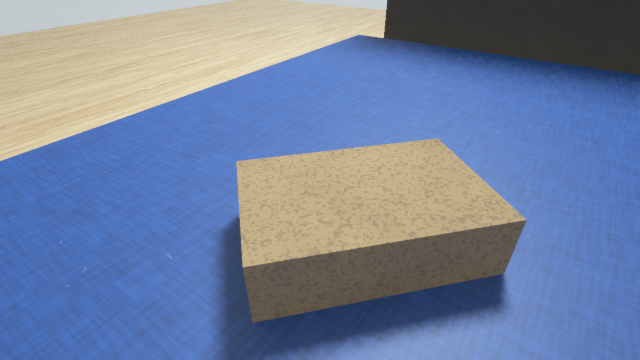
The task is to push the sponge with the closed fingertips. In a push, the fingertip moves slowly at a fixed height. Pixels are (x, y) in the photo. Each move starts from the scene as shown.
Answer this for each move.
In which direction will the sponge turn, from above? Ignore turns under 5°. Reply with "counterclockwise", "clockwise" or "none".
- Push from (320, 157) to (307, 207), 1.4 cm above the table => counterclockwise
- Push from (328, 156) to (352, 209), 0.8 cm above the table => none
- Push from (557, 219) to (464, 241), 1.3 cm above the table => clockwise
